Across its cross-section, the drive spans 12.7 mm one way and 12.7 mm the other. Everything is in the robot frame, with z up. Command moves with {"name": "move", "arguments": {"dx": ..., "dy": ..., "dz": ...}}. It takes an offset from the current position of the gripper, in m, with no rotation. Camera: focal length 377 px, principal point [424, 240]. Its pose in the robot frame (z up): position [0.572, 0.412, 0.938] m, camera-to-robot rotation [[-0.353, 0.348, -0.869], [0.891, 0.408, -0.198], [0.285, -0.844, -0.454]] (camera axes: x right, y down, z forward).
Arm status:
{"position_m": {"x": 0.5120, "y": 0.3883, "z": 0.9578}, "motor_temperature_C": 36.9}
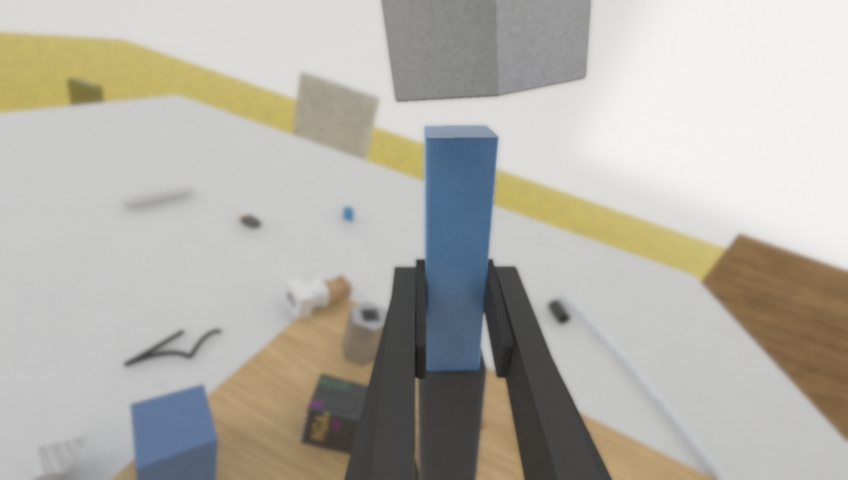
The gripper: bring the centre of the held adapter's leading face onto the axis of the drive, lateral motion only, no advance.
{"name": "move", "arguments": {"dx": -0.0059, "dy": -0.0051, "dz": -0.0011}}
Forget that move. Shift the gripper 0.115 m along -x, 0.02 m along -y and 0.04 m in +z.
{"name": "move", "arguments": {"dx": -0.1150, "dy": -0.0200, "dz": 0.0400}}
